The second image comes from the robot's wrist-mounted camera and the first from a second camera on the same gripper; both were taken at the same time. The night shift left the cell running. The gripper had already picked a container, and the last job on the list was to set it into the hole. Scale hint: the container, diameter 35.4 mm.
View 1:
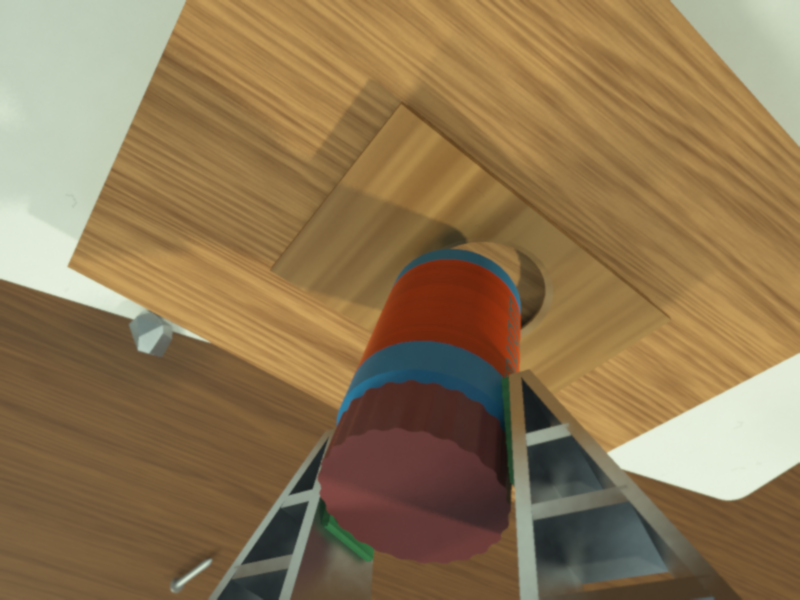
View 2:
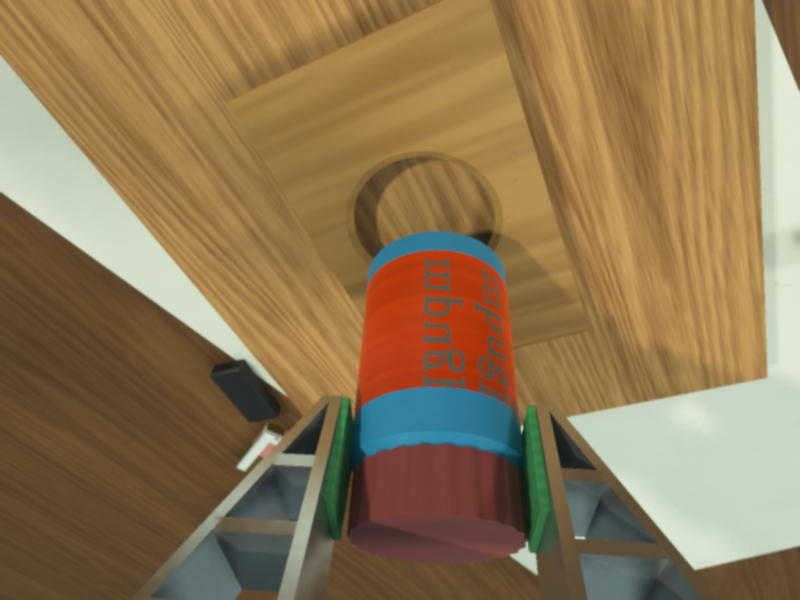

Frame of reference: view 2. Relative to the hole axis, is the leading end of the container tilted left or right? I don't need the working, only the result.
Left
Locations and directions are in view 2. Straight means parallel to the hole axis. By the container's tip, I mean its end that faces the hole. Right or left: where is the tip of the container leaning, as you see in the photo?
left
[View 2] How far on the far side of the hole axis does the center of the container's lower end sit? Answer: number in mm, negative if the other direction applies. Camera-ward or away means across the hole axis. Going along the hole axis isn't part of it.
9
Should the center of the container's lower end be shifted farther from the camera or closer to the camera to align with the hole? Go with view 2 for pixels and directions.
Closer
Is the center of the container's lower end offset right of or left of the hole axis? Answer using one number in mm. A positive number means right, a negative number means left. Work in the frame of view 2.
4
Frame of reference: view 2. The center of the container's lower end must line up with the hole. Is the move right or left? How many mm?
Left, 4 mm
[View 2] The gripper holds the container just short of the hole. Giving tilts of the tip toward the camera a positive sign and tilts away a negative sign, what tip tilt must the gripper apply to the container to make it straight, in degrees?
-11°
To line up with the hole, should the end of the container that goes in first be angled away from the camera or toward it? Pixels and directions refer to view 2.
away
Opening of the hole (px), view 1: [479, 297]
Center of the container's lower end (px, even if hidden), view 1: [455, 304]
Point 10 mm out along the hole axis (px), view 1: [481, 320]
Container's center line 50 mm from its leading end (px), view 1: [426, 432]
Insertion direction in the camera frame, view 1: [0.08, -0.64, 0.76]
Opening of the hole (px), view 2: [423, 224]
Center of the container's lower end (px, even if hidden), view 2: [436, 274]
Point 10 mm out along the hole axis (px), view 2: [421, 245]
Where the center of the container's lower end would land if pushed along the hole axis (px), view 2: [436, 252]
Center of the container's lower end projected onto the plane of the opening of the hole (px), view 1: [455, 281]
